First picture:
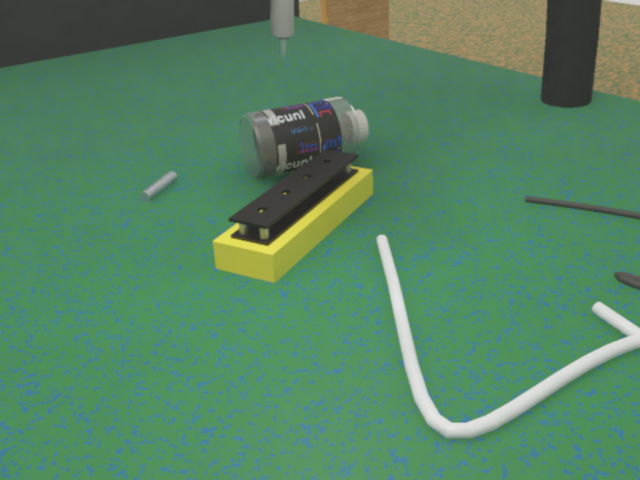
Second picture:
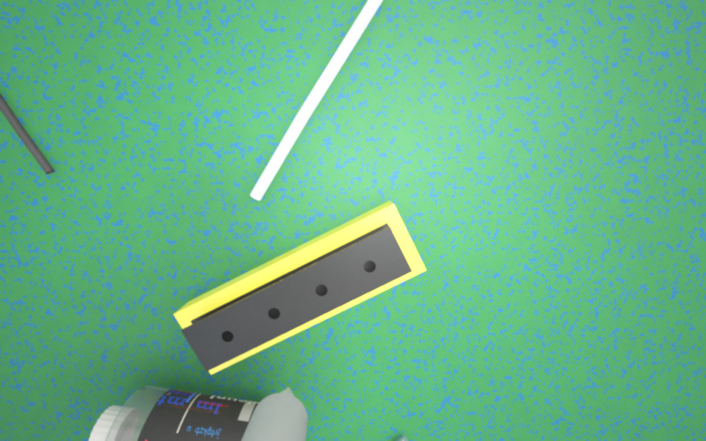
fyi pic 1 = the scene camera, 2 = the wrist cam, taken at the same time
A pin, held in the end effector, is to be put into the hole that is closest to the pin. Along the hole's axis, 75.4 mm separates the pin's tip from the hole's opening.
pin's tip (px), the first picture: [282, 62]
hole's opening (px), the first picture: [286, 192]
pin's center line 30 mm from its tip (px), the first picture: [282, 7]
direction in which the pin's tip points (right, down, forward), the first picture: [-0.03, 0.78, 0.63]
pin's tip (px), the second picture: [288, 388]
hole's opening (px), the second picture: [321, 290]
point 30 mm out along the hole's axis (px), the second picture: [315, 316]
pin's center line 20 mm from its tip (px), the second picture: [277, 429]
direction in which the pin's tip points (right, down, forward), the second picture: [-0.07, 0.05, 1.00]
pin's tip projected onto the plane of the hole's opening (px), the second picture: [315, 289]
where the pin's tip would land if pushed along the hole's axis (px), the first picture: [290, 191]

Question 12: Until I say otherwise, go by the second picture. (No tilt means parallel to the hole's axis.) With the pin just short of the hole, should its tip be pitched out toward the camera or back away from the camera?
Out toward the camera

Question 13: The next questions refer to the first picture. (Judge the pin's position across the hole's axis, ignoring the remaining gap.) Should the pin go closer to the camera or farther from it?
Closer

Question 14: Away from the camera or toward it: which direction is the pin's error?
Away from the camera.
